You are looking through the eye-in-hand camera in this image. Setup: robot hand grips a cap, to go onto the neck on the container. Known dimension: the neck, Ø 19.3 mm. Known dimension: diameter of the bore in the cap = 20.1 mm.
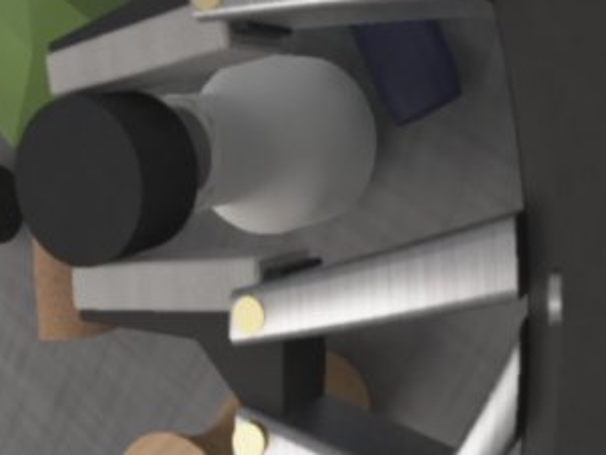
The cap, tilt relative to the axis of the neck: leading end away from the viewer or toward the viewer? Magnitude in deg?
Away, 2°

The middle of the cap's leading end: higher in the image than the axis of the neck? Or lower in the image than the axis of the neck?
Lower

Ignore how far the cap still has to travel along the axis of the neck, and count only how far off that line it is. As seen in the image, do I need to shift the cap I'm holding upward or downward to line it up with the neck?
upward
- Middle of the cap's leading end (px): (135,170)
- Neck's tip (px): (173,154)
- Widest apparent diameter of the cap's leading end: 159 px
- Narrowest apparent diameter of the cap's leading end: 120 px
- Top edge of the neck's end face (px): (165,95)
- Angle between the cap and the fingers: 87°
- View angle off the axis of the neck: 35°
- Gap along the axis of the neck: 0.0111 m
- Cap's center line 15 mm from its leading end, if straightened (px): (74,178)
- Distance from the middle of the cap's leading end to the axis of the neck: 0.0018 m
